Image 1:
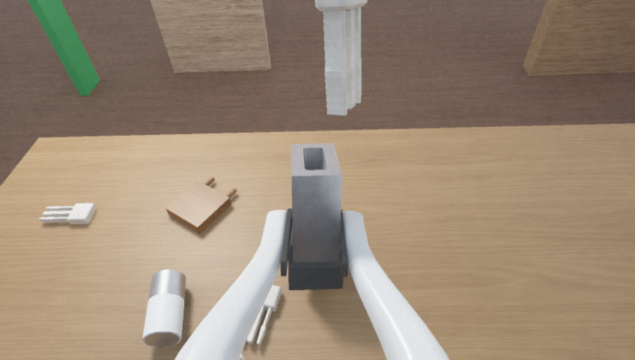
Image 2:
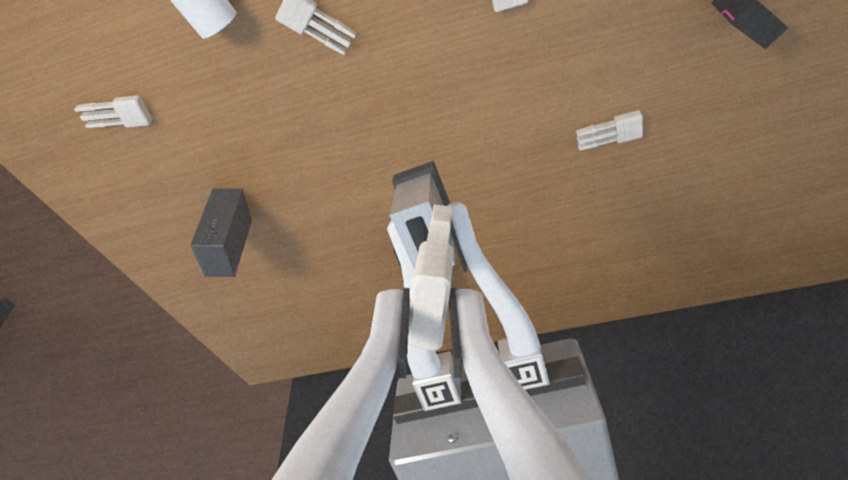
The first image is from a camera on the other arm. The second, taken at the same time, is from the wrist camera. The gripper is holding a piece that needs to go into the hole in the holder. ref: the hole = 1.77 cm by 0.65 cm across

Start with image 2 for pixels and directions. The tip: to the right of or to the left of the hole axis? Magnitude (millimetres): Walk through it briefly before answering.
Tip at (440, 228), hole at (422, 240)
Gap along the axis ≈ 13.3 mm
Pushed straight in, it lands at (441, 211)
Its miss has a component of 16.7 px to the right
Scale that way ≈ 2.98 px/mm
Offset = 16.7 / 2.98 = 5.6 mm
=> 5.6 mm right
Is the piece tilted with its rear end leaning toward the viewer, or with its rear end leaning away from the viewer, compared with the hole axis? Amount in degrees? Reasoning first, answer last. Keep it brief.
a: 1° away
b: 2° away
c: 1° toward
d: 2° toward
Tip at (440, 228)
30 mm back along its center line: (432, 279)
If it were straight, that would be at (439, 277)
The difference has a component of 3.1 px away from the viewer
At about 3.36 px/mm, that's 3.1 / 3.36 = 0.9 mm
Its rear end leans asin(0.9 / 30) = 2° that way, so its tip points toward the viewer
=> b
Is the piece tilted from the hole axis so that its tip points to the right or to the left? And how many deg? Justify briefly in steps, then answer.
Tip at (440, 228)
30 mm back along its center line: (432, 279)
If it were straight, that would be at (439, 277)
The difference has a component of 6.6 px to the left
At about 3.88 px/mm, that's 6.6 / 3.88 = 1.7 mm
Its rear end leans asin(1.7 / 30) = 3° that way, so its tip points to the right
=> 3° right
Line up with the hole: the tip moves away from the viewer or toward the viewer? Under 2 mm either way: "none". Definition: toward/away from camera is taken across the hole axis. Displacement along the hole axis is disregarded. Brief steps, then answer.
Image 2: tip at (440, 228), hole at (422, 240)
Image 1: tip at (344, 107), hole at (314, 158)
Let g be the gap along the axis, d the offset away from image 2's camera, and s the offset to the right in image 2
s ≈ 5.6 mm
In image 2 it looks -4.3 mm out along the axis: 0.44 g + 0.9 d - 0.03 s = -4.3
In image 1 it looks 15.5 mm out along the axis: 0.93 g - 0.35 d - 0.13 s = 15.5
Solving: g = 13.3 mm, d = -11.1 mm
=> away
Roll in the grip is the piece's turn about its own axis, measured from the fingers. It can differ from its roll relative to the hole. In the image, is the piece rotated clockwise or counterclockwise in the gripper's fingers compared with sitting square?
clockwise
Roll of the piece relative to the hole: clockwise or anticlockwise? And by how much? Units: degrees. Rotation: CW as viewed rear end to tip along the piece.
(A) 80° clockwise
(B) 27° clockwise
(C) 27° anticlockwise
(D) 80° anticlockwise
B
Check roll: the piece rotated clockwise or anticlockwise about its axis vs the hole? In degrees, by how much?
27° clockwise
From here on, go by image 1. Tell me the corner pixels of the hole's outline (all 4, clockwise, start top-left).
(302, 147), (323, 147), (327, 169), (304, 170)
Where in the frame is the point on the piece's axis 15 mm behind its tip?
(343, 57)
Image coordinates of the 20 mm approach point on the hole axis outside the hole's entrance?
(315, 91)
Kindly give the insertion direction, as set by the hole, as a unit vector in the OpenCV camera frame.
[-0.01, 0.90, 0.43]
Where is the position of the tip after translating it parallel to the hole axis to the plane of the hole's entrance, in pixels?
(343, 148)
